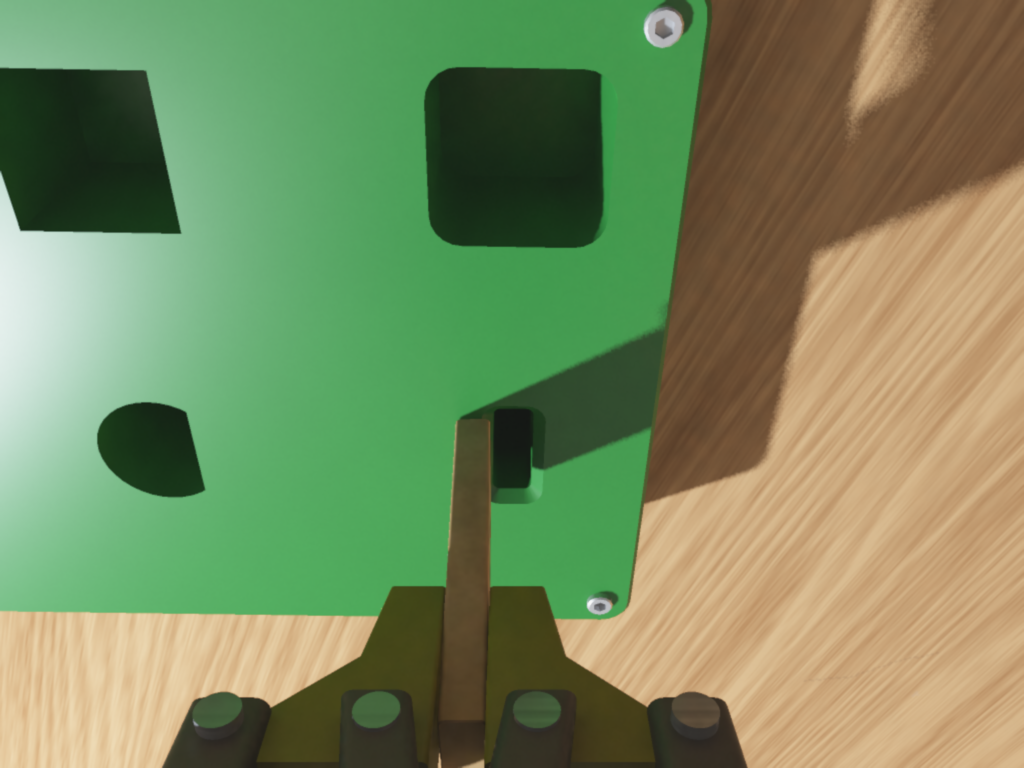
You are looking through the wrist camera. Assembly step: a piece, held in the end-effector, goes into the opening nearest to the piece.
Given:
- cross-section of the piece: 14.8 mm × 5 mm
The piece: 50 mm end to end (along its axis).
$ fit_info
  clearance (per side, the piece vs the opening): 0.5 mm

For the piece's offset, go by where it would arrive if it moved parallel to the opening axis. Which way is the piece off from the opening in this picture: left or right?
left
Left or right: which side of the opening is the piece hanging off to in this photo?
left
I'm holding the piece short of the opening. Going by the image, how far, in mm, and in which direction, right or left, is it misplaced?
5.8 mm, left
